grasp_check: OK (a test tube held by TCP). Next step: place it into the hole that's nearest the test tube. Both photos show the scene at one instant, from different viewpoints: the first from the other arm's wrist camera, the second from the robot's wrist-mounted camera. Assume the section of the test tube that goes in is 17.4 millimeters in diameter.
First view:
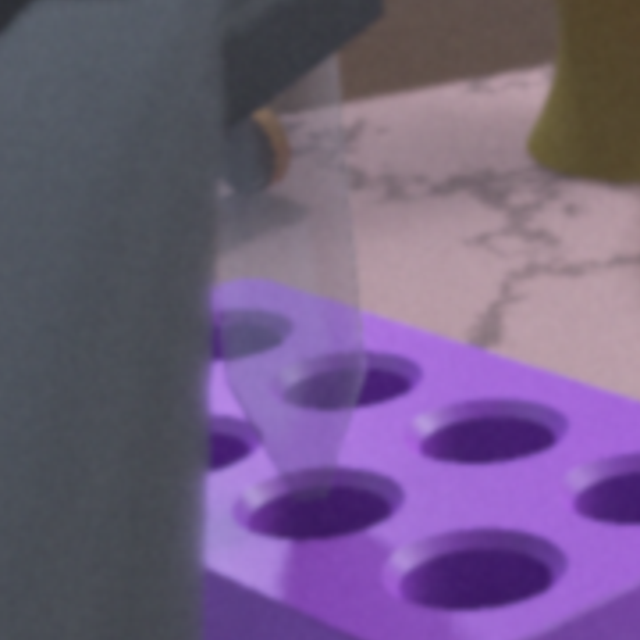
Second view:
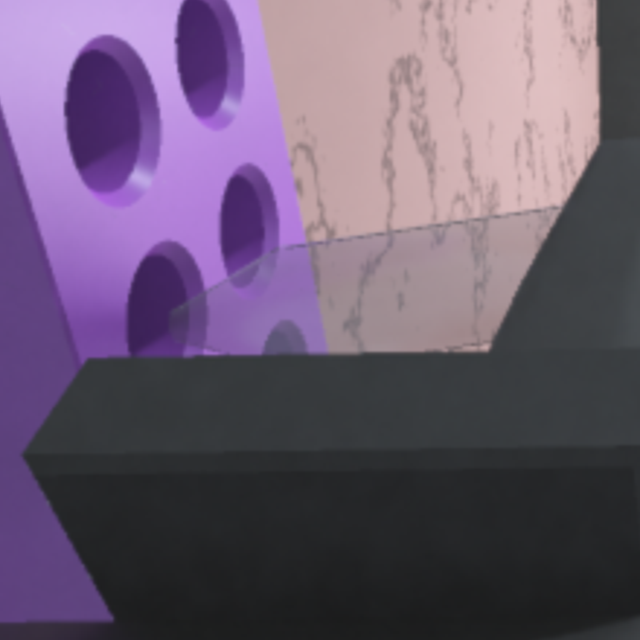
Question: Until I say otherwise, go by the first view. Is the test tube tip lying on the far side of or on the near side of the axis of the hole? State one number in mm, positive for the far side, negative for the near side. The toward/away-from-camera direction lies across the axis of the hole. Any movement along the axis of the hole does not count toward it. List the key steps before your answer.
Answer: The first view: tip at [309, 495], hole at [318, 502]
The second view: tip at [176, 326], hole at [169, 319]
Let g be the gap along the axis, d the offset away from the first view's camera, and s the offset to the right in the first view
s ≈ -1.1 mm
In the first view it looks 1.0 mm out along the axis: 0.91 g + 0.41 d = 1.0
In the second view it looks 0.9 mm across the axis (down is positive): -0.99 d + 0.14 s = 0.9
Solving: g = 1.6 mm, d = -1.1 mm
Answer: -1.1
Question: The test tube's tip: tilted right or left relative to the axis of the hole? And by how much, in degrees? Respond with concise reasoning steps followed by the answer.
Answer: Tip at [309, 495]
30 mm back along its center line: [283, 258]
If it were straight, that would be at [285, 267]
The difference has a component of 1.1 px left
At about 8.28 px/mm, that's 1.1 / 8.28 = 0.1 mm
Its back end leans asin(0.1 / 30) = 0° that way
Answer: 0°
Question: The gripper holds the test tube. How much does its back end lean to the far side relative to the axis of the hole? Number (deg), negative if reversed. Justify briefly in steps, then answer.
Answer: Tip at [309, 495]
30 mm back along its center line: [283, 258]
If it were straight, that would be at [285, 267]
The difference has a component of 10.5 px to the far side
At about 2.71 px/mm, that's 10.5 / 2.71 = 3.9 mm
Its back end leans asin(3.9 / 30) = 7° that way, so its tip points to the near side
Answer: 7
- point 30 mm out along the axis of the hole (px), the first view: [295, 275]
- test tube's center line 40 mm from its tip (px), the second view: [466, 283]
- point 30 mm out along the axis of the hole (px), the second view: [385, 315]
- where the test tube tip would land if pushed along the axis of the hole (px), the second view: [164, 326]
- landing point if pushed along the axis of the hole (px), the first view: [310, 507]
